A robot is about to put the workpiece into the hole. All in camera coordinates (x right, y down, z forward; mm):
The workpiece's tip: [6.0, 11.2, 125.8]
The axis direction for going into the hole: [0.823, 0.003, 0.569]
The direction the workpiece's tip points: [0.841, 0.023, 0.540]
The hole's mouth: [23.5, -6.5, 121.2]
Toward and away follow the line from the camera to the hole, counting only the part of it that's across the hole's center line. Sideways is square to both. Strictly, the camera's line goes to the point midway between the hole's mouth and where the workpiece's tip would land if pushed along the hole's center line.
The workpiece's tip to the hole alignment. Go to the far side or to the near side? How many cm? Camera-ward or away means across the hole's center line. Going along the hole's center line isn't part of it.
1.41 cm to the near side

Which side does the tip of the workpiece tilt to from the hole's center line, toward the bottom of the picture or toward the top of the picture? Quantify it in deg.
1.2° down

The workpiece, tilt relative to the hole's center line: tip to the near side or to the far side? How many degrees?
1.9° to the near side

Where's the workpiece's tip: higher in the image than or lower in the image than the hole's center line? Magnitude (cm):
1.75 cm lower
